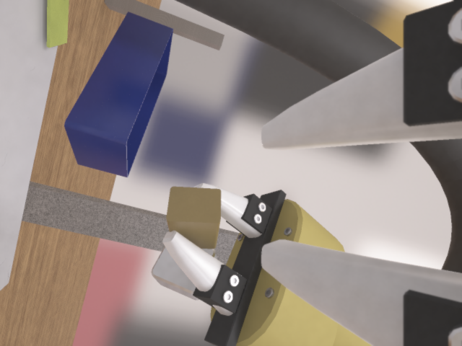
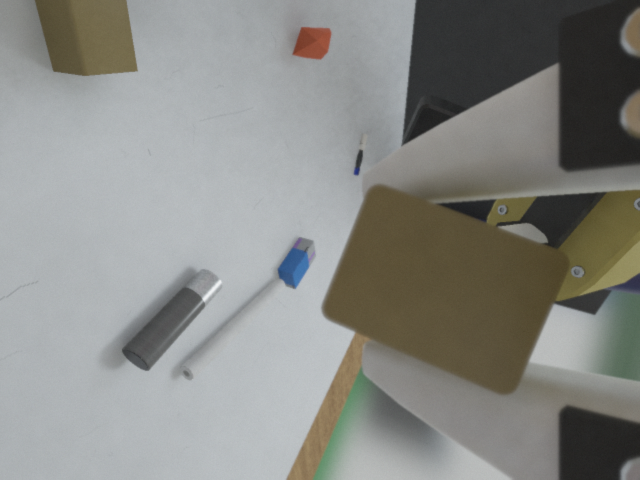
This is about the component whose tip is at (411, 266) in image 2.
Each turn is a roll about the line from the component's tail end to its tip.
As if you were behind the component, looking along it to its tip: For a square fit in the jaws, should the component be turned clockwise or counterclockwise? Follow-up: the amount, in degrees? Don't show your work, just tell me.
counterclockwise, 22 degrees
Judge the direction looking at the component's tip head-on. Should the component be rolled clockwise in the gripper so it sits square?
yes
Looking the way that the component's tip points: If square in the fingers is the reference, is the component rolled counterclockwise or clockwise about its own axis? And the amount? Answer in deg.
clockwise, 22 degrees
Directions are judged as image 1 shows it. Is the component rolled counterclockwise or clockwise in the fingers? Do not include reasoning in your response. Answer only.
counterclockwise
